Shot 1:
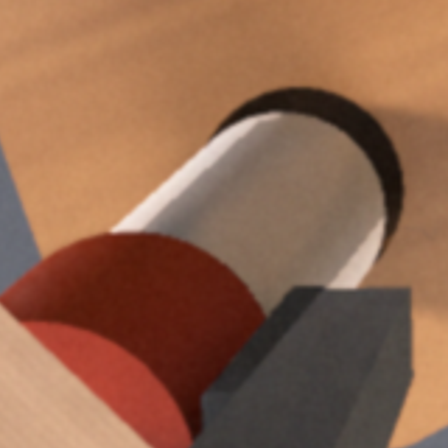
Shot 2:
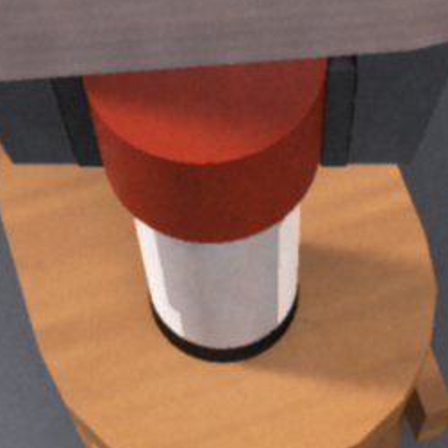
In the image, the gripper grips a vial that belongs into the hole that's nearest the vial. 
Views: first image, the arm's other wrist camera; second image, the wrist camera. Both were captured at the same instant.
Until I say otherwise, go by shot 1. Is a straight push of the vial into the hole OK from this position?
Yes. It's lined up and straight, so guide it straight in.
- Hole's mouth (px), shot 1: (300, 190)
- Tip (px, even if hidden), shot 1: (287, 209)
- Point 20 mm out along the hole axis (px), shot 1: (200, 298)
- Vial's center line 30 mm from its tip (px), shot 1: (119, 392)
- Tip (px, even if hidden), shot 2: (223, 283)
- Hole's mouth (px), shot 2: (224, 292)
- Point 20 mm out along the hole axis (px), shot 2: (216, 205)
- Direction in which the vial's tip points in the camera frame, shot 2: [0.00, 0.35, 0.94]
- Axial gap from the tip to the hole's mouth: 3 mm
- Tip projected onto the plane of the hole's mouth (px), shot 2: (224, 295)
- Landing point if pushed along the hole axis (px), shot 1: (301, 194)
